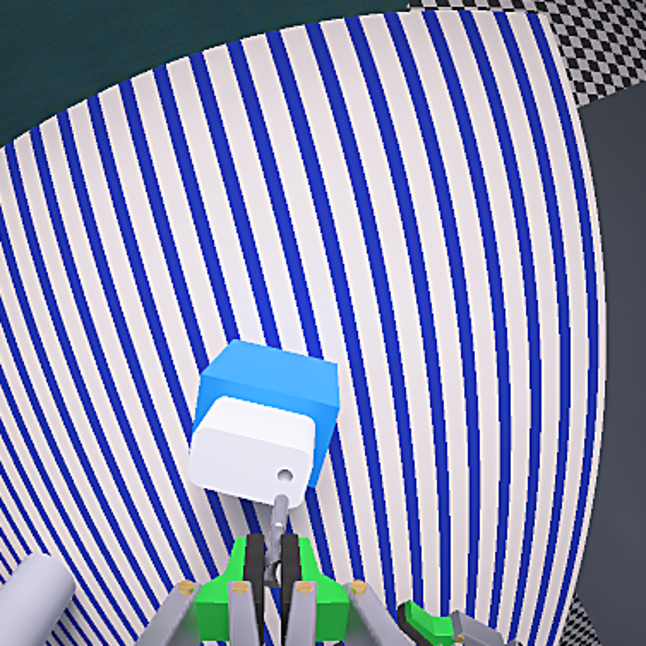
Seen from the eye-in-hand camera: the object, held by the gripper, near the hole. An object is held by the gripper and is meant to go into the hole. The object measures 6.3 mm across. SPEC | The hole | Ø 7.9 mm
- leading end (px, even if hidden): x=281, y=499
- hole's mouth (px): x=285, y=476
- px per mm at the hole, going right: 2.0
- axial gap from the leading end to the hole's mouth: 30.1 mm
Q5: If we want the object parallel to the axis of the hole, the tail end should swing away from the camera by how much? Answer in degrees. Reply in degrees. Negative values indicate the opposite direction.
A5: 9
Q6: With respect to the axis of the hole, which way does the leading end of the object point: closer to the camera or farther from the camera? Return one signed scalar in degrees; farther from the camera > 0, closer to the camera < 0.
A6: 9
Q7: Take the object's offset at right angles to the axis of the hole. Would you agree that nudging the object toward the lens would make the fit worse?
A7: Yes
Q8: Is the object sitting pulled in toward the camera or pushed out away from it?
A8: Pulled in toward the camera, 5.6 mm.
